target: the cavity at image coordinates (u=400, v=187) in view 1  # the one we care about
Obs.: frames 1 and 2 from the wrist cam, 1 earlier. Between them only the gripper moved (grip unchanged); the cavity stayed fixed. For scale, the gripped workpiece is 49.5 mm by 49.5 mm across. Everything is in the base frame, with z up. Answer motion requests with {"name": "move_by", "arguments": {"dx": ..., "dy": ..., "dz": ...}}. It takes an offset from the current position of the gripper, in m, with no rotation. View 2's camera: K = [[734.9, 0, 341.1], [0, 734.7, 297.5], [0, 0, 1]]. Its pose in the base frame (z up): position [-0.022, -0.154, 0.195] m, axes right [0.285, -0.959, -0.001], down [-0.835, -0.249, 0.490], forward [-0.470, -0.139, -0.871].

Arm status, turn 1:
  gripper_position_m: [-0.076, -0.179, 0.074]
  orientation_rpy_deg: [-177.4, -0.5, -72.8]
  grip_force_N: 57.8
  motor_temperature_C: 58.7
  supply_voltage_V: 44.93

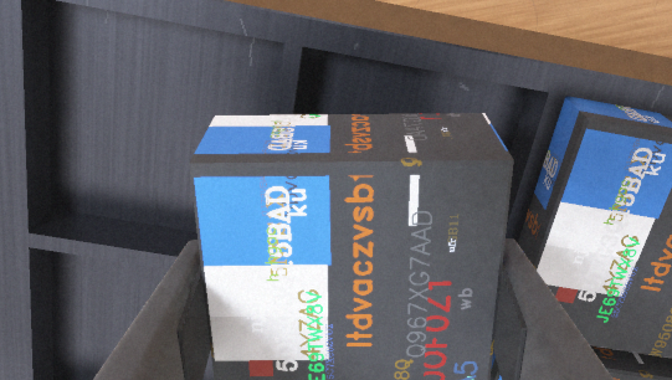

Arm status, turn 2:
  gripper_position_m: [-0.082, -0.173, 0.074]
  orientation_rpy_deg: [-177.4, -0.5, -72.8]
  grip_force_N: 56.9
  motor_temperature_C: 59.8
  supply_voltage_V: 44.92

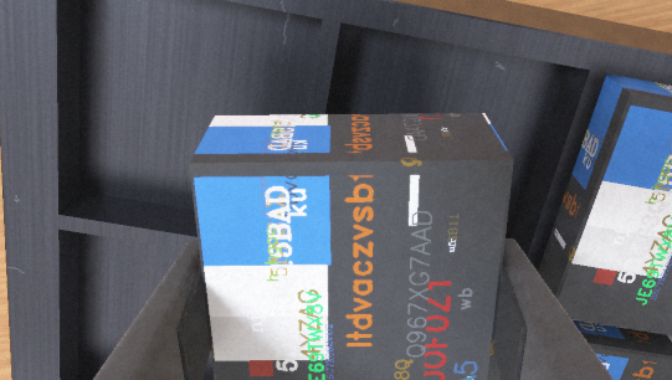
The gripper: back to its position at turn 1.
{"name": "move_by", "arguments": {"dx": 0.006, "dy": -0.006, "dz": 0.000}}
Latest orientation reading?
[-177.4, -0.5, -72.8]
